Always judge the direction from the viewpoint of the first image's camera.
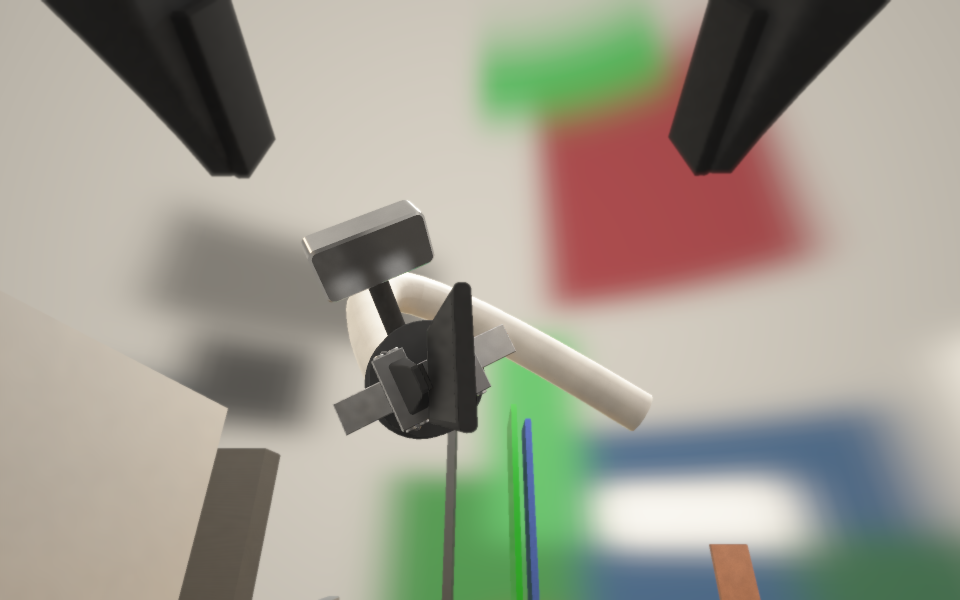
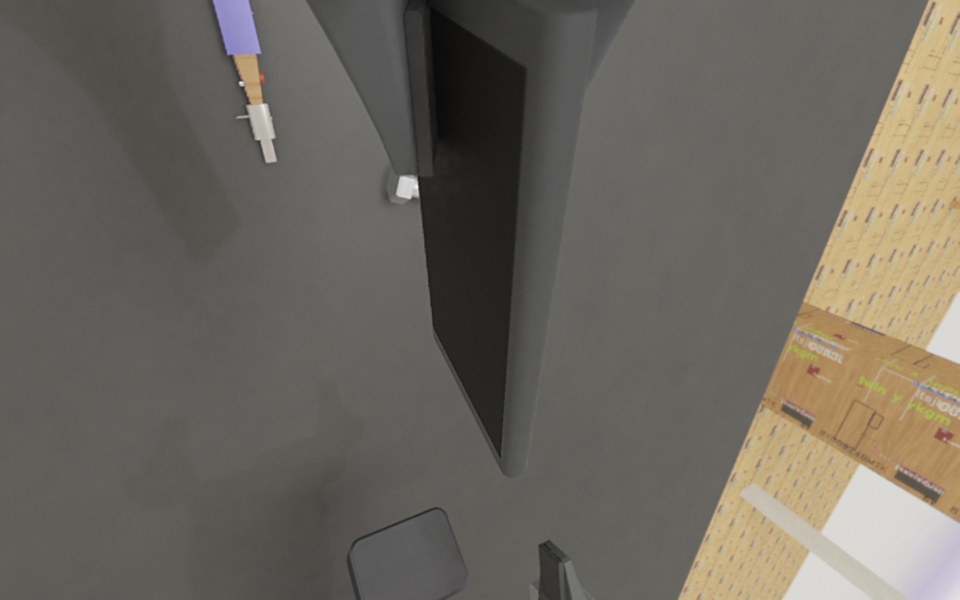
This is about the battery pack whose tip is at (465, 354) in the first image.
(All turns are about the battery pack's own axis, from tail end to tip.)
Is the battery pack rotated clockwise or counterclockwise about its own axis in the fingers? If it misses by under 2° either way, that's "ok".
Clockwise
